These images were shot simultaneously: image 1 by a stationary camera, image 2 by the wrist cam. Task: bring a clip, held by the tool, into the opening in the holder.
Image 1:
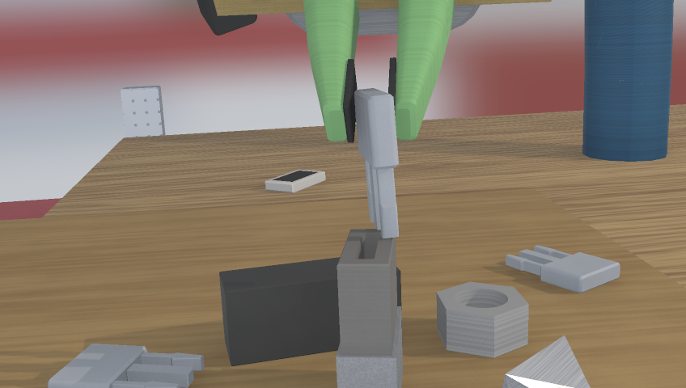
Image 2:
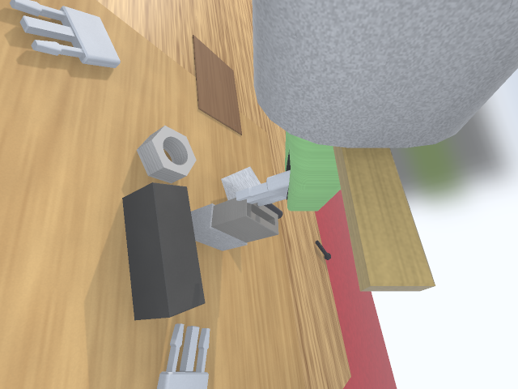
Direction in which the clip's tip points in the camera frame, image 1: [0.10, 0.97, 0.22]
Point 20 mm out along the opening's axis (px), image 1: [366, 184]

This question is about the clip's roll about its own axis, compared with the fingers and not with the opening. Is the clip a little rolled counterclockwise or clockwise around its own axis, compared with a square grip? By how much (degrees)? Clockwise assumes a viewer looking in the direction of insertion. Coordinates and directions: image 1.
Counterclockwise, 15°
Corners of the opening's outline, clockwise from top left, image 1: [363, 232], [380, 232], [374, 259], [354, 259]
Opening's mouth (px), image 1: [368, 245]

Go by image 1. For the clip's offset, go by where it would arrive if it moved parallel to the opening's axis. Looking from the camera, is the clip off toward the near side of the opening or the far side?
Far side

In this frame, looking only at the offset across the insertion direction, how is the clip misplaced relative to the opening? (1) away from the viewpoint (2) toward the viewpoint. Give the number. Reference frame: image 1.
1
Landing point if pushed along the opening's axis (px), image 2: [248, 199]
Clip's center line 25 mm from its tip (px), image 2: [282, 189]
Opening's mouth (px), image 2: [263, 215]
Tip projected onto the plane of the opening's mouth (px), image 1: [383, 229]

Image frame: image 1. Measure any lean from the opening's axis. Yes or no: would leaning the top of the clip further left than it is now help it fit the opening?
no

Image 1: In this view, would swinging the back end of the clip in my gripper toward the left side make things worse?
Yes

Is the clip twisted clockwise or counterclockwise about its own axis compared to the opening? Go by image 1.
Counterclockwise
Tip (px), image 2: [248, 199]
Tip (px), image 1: [383, 228]
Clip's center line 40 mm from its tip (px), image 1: [373, 112]
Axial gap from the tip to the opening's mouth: 0.5 mm
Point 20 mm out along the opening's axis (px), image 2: [289, 207]
